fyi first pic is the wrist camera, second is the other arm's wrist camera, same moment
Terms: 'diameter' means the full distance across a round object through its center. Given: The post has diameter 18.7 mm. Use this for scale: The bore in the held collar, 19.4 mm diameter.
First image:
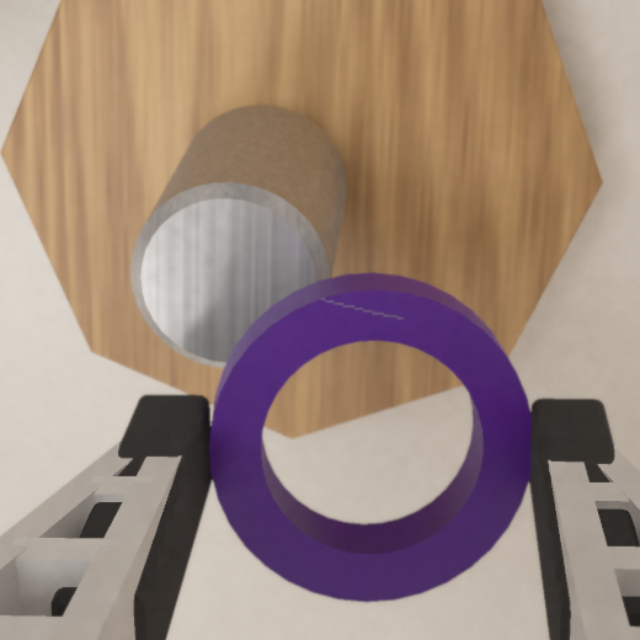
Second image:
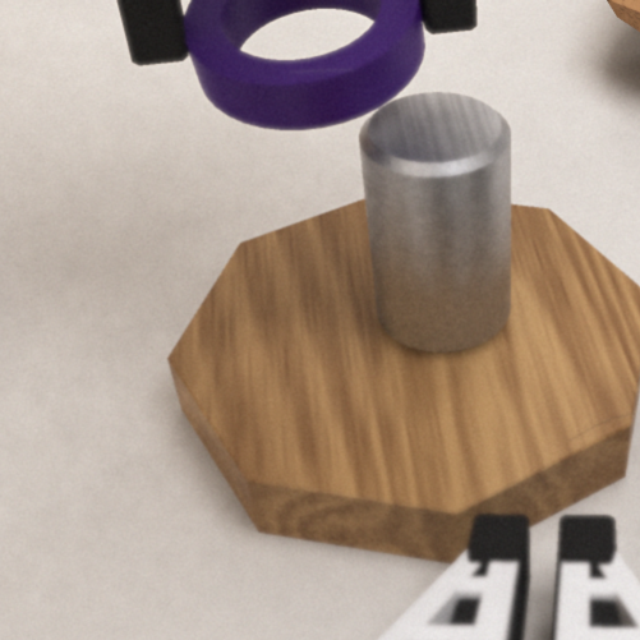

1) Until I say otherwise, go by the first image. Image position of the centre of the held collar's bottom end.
(367, 423)
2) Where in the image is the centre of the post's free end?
(228, 282)
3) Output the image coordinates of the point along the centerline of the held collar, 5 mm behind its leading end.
(371, 441)
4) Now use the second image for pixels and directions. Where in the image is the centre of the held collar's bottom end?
(312, 55)
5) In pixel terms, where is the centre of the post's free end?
(434, 126)
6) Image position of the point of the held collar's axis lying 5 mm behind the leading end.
(304, 22)
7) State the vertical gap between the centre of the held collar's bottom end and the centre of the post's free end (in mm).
4.9 mm
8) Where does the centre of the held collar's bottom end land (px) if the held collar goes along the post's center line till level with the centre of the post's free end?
(317, 90)
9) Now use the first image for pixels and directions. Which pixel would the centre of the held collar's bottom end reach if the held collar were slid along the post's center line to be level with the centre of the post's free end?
(369, 399)
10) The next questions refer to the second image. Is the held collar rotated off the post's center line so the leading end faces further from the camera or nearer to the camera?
further
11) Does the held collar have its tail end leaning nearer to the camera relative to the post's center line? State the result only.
yes
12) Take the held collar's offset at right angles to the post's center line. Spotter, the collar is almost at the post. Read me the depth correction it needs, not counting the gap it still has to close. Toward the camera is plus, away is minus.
+10.4 mm
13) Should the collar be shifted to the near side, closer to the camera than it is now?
Yes
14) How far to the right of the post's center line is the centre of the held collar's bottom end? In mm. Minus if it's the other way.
-14.2
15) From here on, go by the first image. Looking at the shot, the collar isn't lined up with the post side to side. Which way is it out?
Right
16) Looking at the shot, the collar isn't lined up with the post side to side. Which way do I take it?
Left
